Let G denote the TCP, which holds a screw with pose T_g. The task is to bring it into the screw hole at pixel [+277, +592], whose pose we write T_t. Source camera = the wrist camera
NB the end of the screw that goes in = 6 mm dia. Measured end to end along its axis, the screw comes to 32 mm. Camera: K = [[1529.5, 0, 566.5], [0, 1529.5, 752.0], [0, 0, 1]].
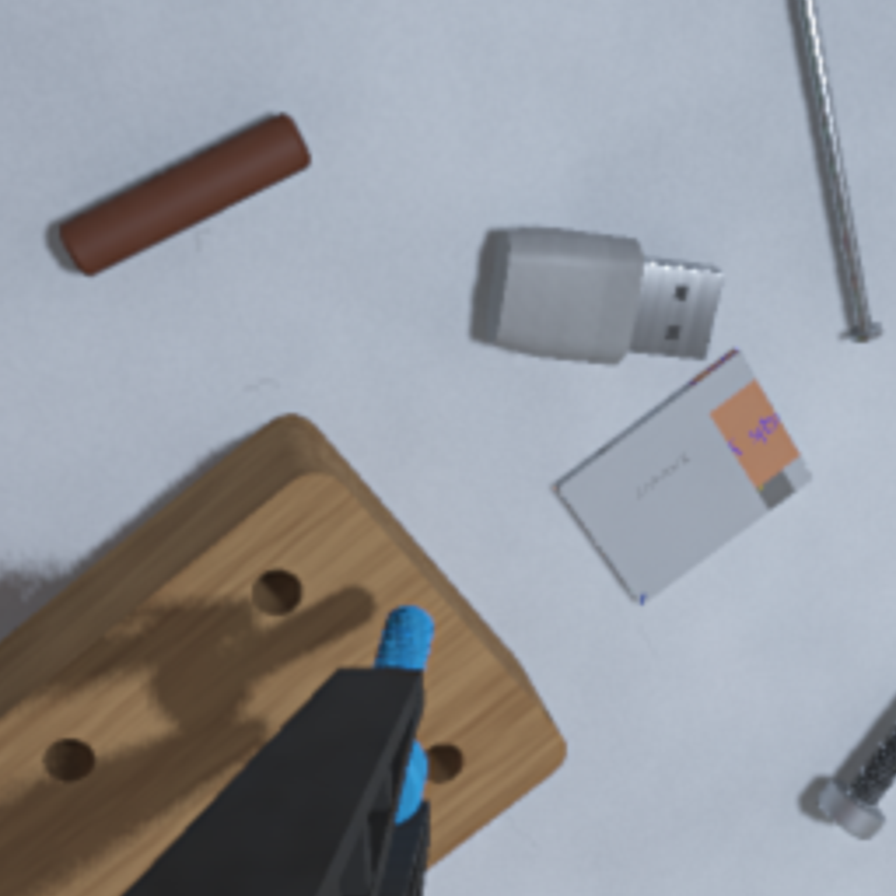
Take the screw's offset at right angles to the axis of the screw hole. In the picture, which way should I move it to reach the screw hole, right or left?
left
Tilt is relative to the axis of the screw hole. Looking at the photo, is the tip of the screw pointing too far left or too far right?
It's pointing too far right.
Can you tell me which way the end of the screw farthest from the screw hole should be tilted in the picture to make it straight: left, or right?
Right
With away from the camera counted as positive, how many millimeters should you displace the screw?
-4.1 mm
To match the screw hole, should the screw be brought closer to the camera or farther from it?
Closer
